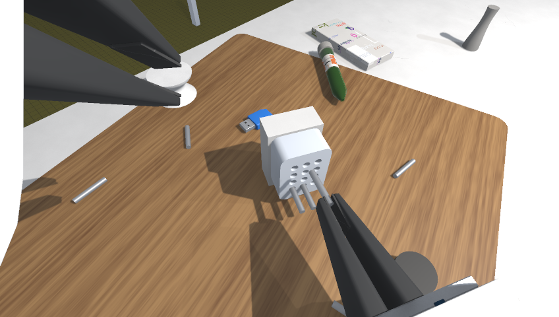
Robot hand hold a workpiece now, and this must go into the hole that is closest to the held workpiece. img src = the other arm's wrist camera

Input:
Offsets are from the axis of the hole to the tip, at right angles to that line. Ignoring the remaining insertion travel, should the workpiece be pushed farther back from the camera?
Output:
Yes.
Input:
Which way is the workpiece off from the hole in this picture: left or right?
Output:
right
